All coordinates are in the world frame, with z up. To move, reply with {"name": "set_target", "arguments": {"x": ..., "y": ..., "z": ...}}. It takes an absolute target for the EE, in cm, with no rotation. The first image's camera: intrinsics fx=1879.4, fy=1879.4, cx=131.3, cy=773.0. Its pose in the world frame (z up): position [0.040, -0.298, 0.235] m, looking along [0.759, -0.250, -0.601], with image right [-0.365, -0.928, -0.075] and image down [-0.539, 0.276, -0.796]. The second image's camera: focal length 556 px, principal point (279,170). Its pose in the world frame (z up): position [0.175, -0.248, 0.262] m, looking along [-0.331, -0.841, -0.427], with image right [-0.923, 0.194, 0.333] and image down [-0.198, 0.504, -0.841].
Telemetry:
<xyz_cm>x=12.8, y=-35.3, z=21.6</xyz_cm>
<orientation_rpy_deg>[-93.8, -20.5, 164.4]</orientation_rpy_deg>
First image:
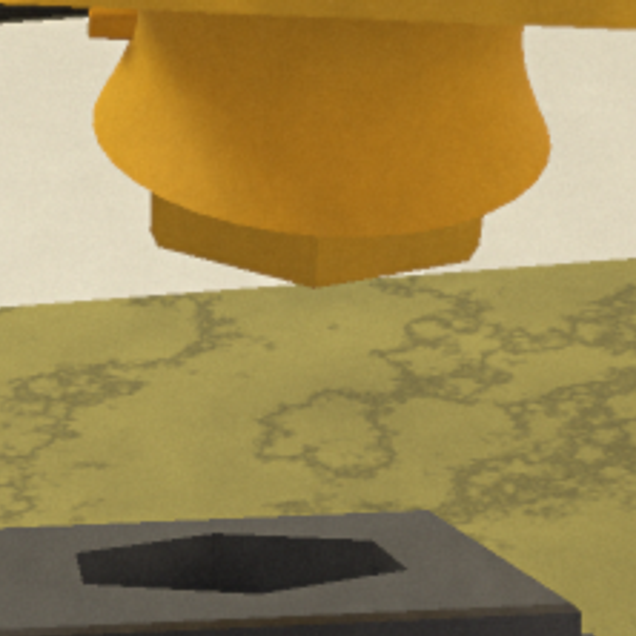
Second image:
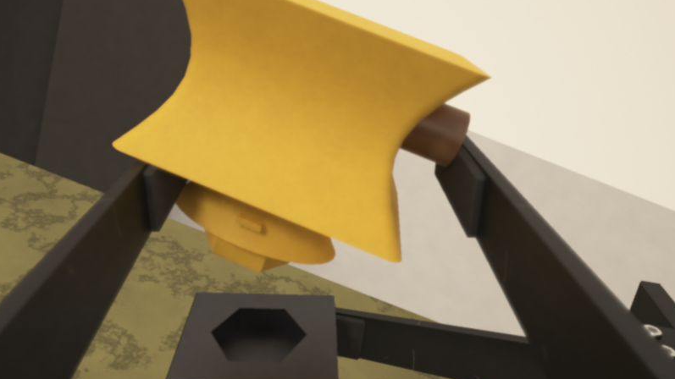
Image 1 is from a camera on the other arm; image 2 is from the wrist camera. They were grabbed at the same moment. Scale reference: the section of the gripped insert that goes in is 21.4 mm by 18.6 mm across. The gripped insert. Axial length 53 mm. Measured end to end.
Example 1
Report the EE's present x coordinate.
12.8 cm
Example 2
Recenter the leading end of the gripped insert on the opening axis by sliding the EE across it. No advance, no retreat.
{"name": "set_target", "arguments": {"x": 12.7, "y": -34.7, "z": 21.7}}
